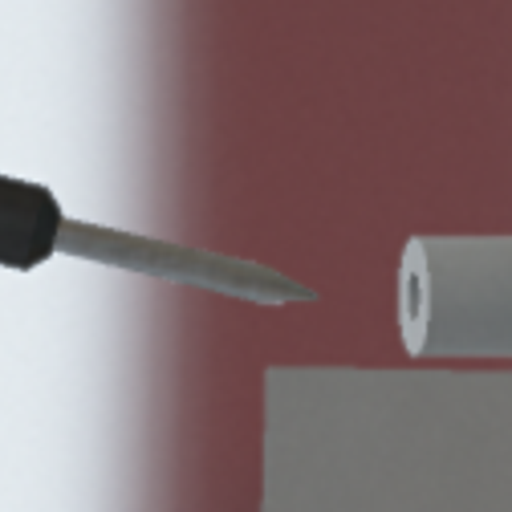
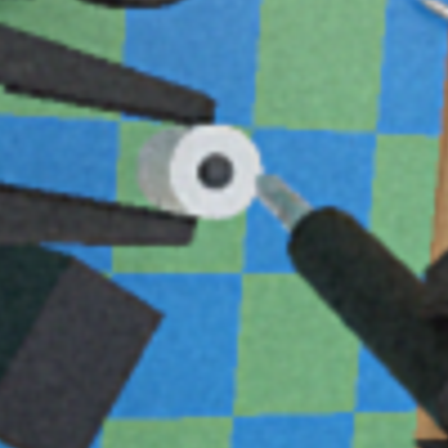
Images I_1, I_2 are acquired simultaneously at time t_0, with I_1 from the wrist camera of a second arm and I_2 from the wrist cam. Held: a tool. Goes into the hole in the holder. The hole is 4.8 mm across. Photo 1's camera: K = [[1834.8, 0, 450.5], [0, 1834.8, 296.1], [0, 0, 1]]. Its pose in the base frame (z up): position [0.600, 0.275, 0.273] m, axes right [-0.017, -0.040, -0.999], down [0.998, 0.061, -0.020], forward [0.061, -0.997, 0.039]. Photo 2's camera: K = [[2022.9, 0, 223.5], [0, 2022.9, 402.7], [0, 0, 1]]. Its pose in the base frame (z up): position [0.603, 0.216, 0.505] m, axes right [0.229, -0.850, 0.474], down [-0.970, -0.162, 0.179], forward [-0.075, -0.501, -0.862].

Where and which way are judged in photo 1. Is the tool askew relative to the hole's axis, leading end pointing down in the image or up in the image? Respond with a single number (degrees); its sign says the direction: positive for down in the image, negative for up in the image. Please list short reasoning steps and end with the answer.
Leading end at x=317, y=297
20 mm back along its center line: x=117, y=248
If it were straight, that would be at x=112, y=297
The difference has a component of 49.5 px up in the image
At about 10.41 px/mm, that's 49.5 / 10.41 = 4.8 mm
Its tail end leans asin(4.8 / 20) = 14° that way, so its leading end points down in the image
So: +14
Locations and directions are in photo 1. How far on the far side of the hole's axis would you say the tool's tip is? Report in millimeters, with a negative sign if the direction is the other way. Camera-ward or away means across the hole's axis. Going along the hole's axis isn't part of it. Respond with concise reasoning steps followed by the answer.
Leading end at x=317, y=297, hole at x=413, y=296
Gap along the axis ≈ 8.8 mm
Pushed straight in, it lands at x=405, y=297
Its miss has a component of 8.7 px away from the camera
Scale that way ≈ 2.54 px/mm
Offset = 8.7 / 2.54 = 3.4 mm
So: +3.4
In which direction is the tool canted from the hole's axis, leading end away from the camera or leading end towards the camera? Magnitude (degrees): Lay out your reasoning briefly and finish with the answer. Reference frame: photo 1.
If it were straight, the tool would be seen about 78° from end-on
It's seen about 85° from end-on
Its tail end leans 85 - 78 = 7° away from the camera, so its leading end points towards the camera
So: 7 degrees towards
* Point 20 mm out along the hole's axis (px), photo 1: x=209, y=296
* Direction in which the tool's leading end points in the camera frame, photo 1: [0.96, 0.24, 0.15]
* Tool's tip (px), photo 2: x=257, y=176
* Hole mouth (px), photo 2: x=215, y=171
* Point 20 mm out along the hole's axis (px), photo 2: x=247, y=173
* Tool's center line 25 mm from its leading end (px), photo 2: x=317, y=237
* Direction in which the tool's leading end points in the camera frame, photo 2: [-0.25, -0.37, 0.90]
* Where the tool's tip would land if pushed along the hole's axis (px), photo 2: x=242, y=175
